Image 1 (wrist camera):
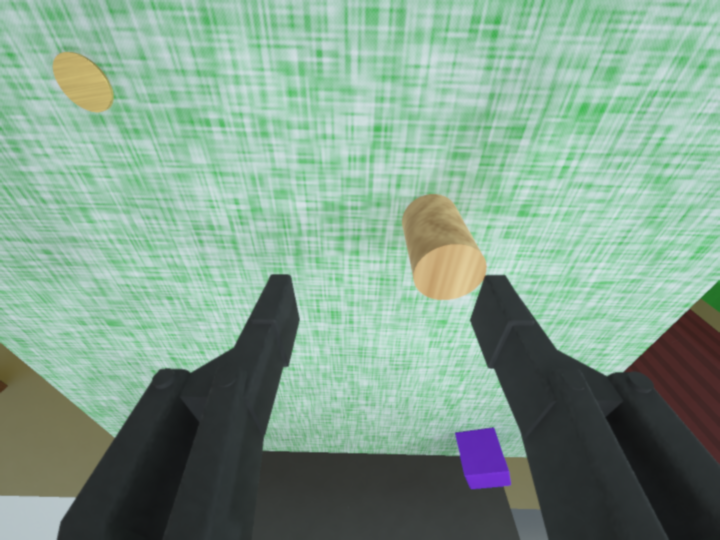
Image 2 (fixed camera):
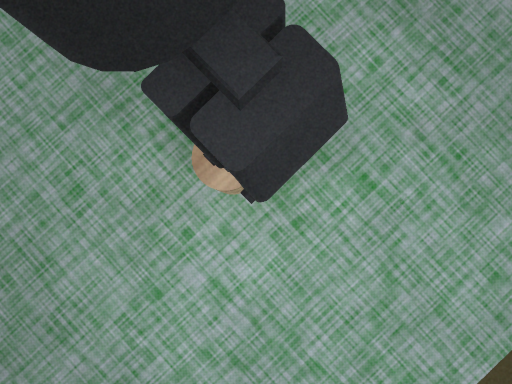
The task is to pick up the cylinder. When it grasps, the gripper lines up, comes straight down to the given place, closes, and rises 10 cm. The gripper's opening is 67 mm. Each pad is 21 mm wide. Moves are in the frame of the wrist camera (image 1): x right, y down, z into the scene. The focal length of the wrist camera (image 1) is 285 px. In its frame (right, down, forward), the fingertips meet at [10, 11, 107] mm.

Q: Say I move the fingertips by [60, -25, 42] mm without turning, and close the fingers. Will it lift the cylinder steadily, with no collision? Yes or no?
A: No
